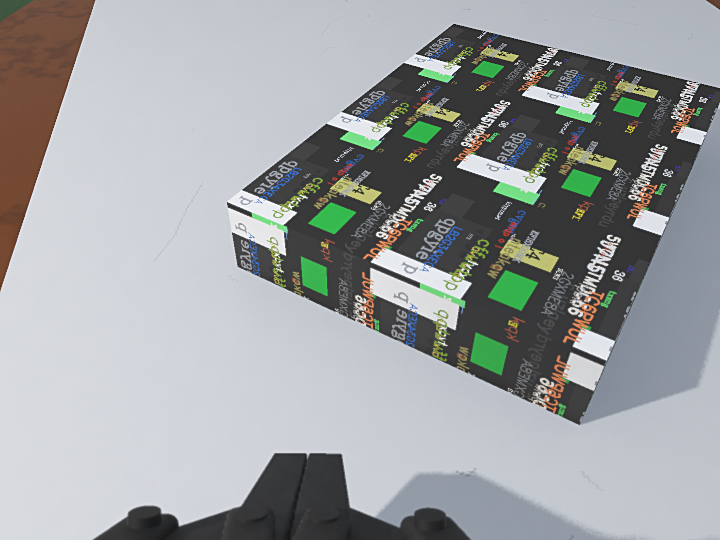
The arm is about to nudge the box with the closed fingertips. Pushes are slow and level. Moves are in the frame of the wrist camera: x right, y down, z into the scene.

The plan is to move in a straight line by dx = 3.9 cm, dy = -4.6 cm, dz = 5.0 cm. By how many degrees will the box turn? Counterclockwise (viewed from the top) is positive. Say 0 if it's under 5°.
0

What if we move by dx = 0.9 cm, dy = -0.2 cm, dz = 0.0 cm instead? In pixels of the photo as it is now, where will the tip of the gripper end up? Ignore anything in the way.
(353, 499)
